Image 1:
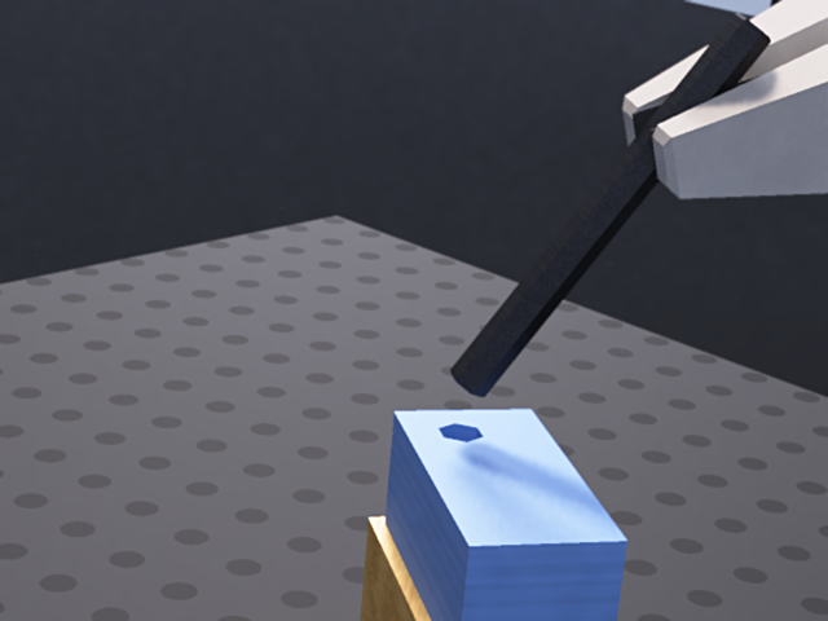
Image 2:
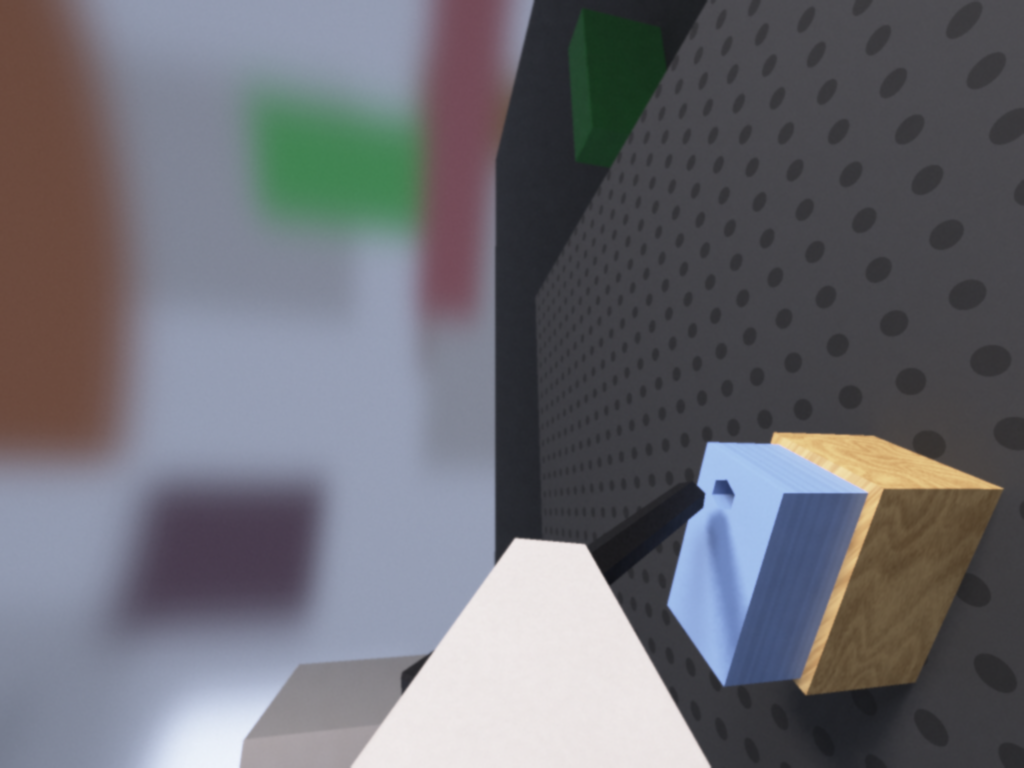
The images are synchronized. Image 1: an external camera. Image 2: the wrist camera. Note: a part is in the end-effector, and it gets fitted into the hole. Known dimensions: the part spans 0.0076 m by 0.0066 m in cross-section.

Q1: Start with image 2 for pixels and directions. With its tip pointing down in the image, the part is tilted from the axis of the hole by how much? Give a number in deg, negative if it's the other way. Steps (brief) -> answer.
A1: Tip at (691, 494)
30 mm back along its center line: (623, 545)
If it were straight, that would be at (574, 494)
The difference has a component of 48.0 px down in the image
At about 4.97 px/mm, that's 48.0 / 4.97 = 9.7 mm
Its back end leans asin(9.7 / 30) = 19° that way, so its tip points up in the image
Answer: -19
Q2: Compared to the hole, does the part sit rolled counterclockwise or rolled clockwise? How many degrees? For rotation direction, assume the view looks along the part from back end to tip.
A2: 3 degrees counterclockwise
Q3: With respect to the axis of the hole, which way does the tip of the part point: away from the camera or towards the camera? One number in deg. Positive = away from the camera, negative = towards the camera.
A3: 27
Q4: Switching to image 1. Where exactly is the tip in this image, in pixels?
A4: (465, 385)
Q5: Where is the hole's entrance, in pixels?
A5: (460, 432)
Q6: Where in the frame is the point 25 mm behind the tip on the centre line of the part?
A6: (556, 272)
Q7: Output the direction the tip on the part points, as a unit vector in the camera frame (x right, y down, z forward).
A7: [-0.61, 0.77, 0.20]
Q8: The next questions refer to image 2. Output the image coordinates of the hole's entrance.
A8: (723, 494)
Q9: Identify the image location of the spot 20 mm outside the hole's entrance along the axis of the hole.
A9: (649, 494)
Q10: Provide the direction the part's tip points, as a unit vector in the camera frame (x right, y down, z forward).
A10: [0.73, -0.16, 0.67]
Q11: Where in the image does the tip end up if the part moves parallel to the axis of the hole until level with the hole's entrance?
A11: (723, 494)
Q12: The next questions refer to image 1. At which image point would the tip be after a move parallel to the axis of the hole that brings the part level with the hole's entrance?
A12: (461, 432)
